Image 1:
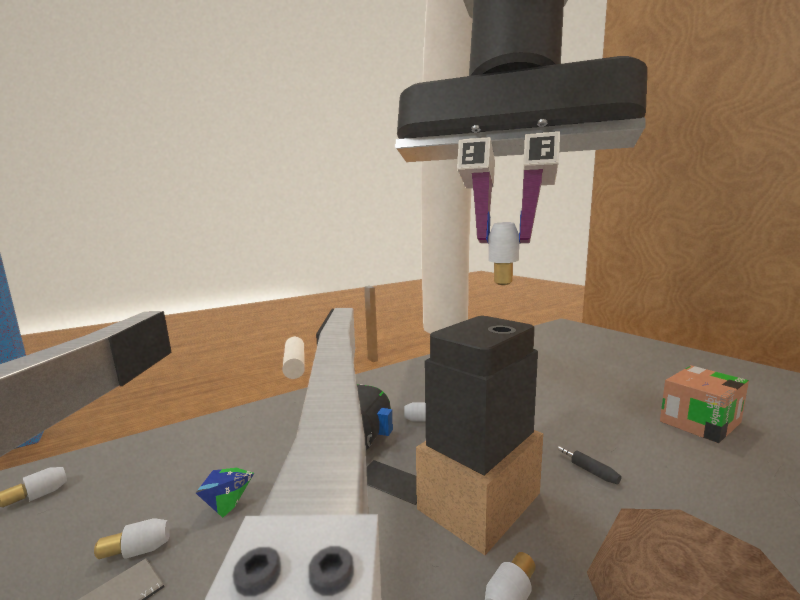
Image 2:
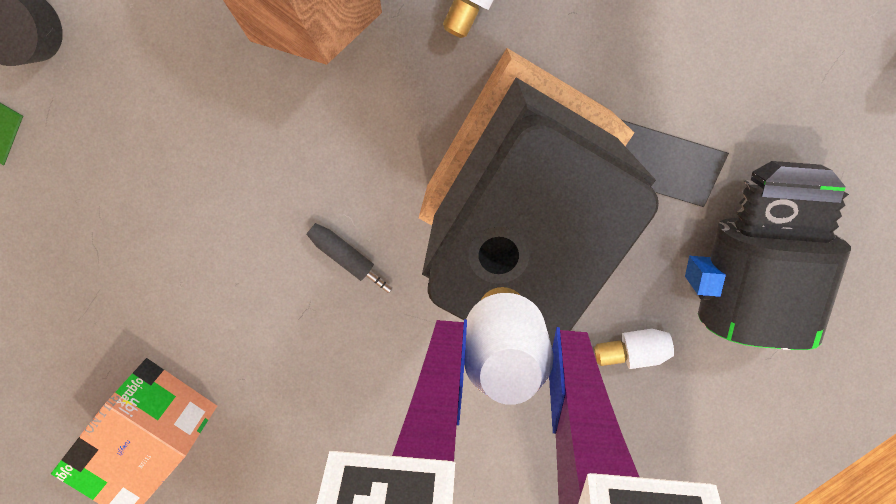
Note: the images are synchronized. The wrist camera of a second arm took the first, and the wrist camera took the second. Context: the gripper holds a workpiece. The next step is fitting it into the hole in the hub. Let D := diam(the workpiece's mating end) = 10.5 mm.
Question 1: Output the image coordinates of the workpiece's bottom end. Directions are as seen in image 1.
(503, 283)
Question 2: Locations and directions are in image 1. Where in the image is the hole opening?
(501, 329)
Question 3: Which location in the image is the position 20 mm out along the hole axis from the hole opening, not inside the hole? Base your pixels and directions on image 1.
(502, 296)
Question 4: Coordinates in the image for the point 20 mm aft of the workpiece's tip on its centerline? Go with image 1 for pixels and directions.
(503, 249)
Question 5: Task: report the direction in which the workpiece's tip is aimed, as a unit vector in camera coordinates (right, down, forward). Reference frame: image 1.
[0.07, 0.95, 0.30]
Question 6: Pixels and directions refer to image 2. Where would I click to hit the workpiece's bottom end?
(501, 306)
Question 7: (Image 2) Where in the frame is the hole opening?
(498, 255)
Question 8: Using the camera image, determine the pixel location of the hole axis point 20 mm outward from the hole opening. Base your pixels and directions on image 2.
(500, 287)
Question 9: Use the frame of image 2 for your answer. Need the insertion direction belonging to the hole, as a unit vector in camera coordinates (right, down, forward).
[0.05, -0.37, 0.93]
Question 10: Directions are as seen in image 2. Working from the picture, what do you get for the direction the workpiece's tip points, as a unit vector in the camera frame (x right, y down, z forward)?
[0.03, -0.28, 0.96]
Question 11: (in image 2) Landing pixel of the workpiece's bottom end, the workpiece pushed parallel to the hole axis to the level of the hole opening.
(498, 260)
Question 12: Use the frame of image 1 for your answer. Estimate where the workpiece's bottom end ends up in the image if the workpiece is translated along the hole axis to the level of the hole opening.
(501, 328)
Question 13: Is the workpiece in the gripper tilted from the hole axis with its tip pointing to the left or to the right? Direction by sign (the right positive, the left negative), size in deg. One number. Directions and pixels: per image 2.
-1
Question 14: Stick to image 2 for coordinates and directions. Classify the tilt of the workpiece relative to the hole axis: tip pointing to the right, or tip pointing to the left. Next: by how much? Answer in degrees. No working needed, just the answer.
1 degree left
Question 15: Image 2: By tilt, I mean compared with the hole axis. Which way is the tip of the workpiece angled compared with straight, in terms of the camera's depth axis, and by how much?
Away from the camera, 5°
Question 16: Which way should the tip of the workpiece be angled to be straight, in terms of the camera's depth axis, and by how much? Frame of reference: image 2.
Toward the camera, 5°
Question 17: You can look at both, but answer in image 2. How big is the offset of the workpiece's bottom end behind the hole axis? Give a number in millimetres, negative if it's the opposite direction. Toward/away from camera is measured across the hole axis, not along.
1.5
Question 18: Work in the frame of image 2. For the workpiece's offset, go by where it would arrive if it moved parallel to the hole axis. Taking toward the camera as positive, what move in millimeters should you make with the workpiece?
1.5 mm
